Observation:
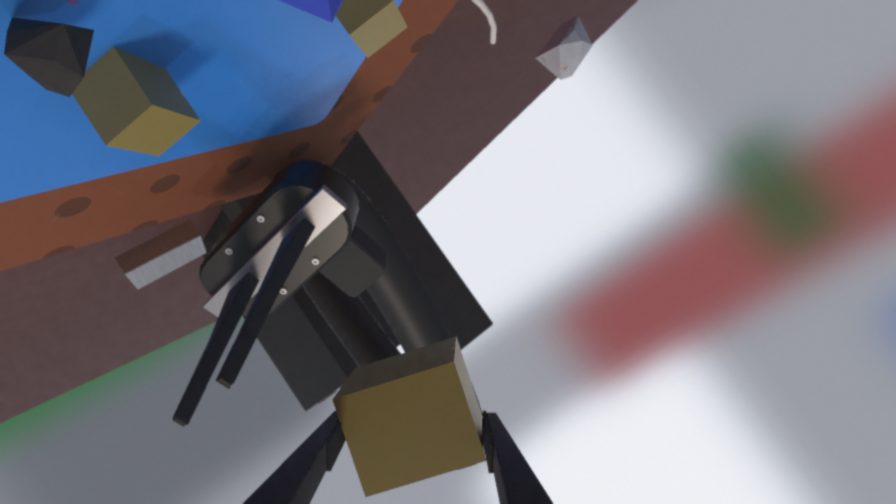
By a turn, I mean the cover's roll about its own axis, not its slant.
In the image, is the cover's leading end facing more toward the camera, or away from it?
Away
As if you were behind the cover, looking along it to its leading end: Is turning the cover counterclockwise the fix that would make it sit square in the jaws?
No
